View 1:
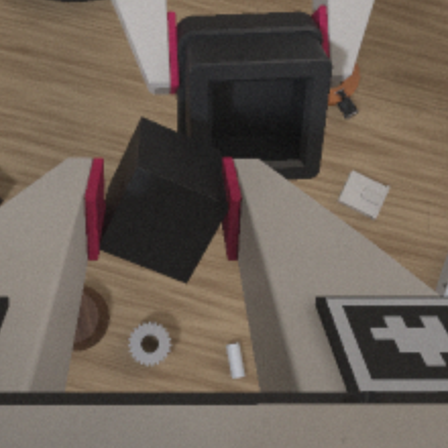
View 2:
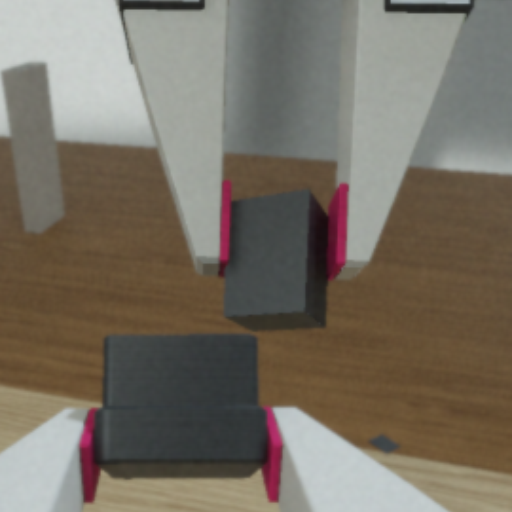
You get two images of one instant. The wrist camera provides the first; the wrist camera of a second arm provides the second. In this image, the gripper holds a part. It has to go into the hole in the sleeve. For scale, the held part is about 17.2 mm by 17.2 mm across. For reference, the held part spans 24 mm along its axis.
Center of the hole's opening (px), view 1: (258, 125)
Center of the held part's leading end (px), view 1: (163, 169)
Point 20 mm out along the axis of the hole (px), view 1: (276, 177)
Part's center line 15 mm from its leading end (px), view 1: (163, 203)
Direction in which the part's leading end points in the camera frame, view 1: [-0.01, -0.44, 0.90]
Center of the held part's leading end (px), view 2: (276, 322)
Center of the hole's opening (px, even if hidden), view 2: (180, 355)
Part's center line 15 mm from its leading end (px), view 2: (278, 252)
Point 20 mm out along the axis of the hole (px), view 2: (180, 263)
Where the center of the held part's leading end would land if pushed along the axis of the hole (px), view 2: (277, 361)
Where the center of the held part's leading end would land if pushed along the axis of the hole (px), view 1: (161, 148)
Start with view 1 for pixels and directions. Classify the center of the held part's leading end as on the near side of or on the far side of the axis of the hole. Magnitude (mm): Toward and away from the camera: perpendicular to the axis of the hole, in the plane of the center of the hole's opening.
0.5 mm to the far side
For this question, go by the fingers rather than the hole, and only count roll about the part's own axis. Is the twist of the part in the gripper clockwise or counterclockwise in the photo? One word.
clockwise
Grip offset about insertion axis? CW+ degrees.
+25°
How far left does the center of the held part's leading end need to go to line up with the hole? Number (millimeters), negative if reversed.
-20.9
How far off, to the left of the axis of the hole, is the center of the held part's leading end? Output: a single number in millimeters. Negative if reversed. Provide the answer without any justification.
+20.9
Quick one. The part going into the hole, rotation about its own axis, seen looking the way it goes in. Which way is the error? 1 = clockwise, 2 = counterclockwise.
1
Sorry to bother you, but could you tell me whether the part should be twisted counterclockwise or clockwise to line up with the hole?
Counterclockwise
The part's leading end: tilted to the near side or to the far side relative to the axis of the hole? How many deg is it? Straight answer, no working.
9° to the far side
